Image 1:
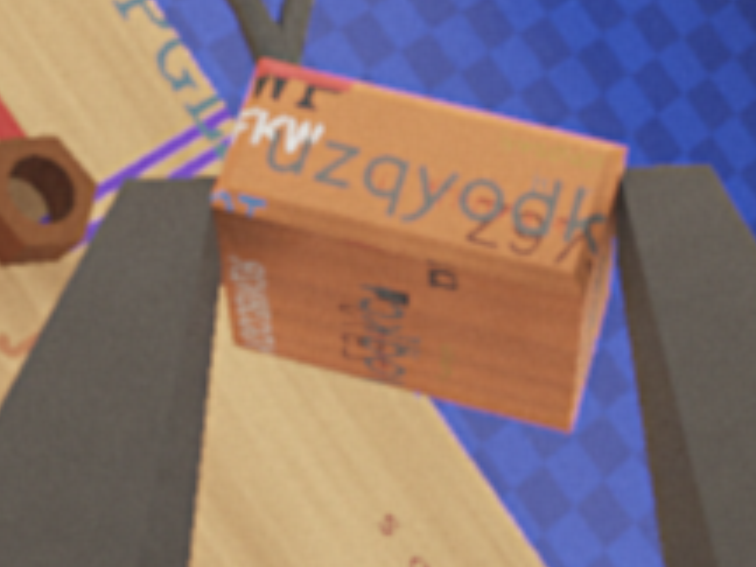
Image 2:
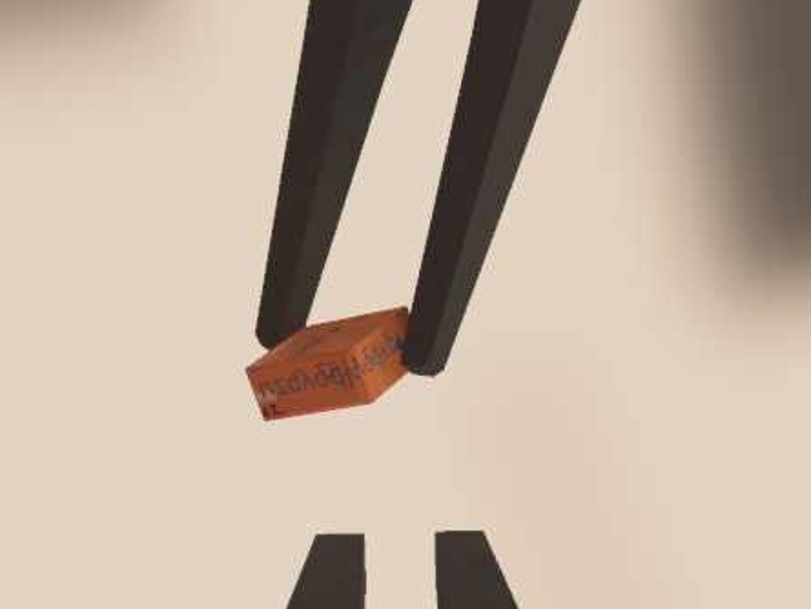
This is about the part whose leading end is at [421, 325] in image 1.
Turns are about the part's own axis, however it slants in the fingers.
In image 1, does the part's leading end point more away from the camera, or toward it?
Away
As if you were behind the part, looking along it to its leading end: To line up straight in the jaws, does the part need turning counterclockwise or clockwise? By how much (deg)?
17° counterclockwise
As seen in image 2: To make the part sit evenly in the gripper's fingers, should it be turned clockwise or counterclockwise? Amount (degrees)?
17° clockwise
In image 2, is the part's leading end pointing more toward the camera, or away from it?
Toward
